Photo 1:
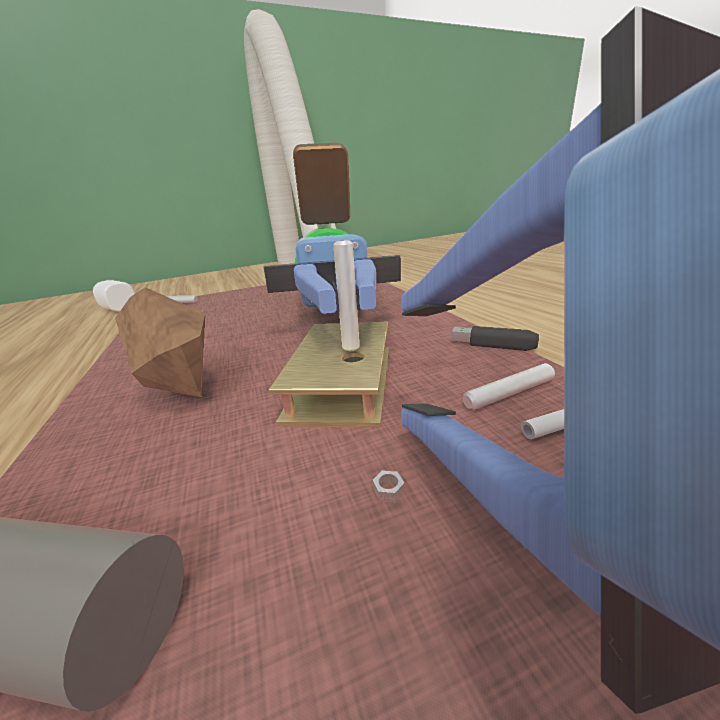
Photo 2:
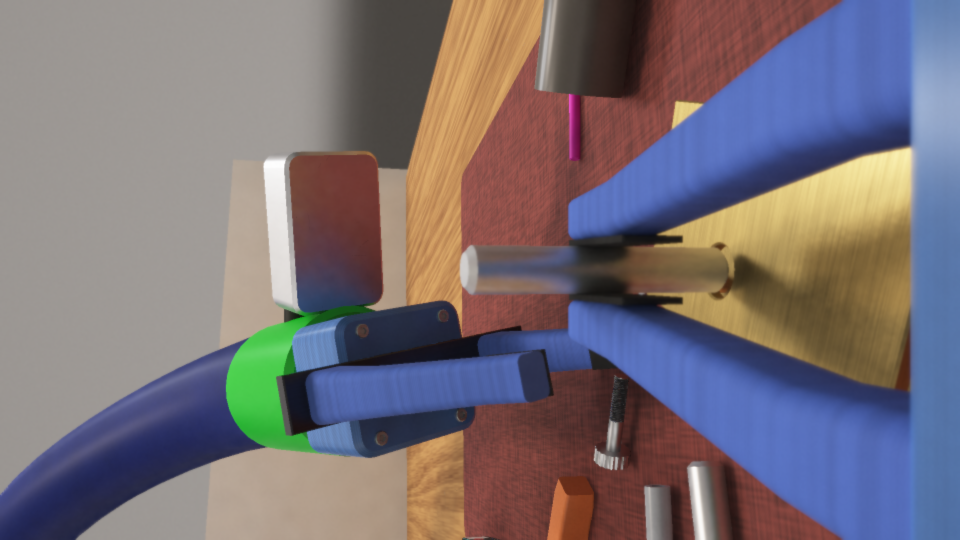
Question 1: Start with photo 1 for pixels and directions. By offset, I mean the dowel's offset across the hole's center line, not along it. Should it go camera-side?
Yes.
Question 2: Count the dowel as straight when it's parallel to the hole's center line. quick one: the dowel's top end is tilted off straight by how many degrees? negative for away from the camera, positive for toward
-4°
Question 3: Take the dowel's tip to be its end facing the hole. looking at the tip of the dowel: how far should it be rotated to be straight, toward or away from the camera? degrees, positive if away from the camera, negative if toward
+4°
